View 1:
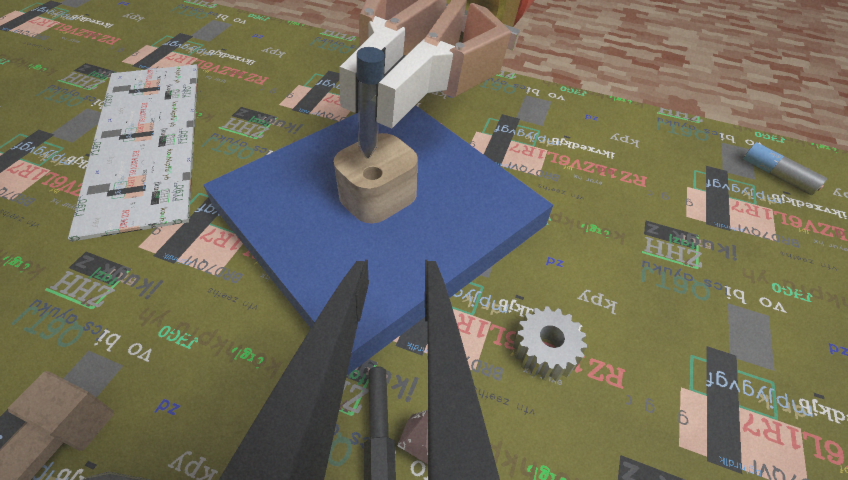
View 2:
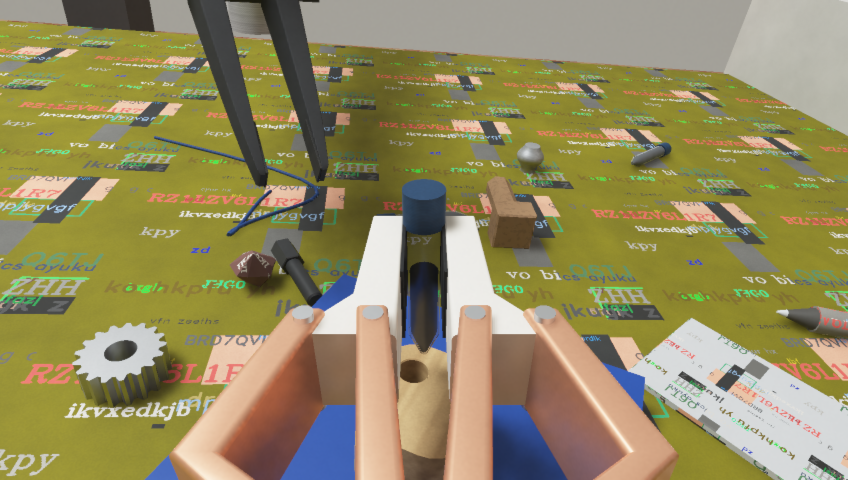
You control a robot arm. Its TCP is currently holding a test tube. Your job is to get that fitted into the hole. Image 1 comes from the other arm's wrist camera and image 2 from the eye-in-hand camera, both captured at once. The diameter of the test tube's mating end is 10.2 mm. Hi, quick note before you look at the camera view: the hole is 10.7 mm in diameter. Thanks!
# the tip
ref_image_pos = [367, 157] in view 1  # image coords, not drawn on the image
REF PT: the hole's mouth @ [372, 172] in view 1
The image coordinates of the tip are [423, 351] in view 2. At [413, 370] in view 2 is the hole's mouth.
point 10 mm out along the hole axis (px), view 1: [371, 159]
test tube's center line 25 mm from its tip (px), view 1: [368, 121]
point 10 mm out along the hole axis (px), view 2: [415, 349]
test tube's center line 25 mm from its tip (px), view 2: [423, 293]
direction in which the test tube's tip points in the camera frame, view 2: [0.00, 0.84, 0.55]
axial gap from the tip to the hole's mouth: 9.7 mm
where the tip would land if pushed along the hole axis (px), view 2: [421, 371]
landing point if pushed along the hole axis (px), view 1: [368, 170]

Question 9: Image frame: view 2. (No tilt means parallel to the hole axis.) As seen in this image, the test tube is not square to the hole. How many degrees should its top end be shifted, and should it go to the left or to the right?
5 degrees, to the right

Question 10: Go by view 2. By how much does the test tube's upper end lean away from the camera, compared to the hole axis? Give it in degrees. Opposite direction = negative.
-1
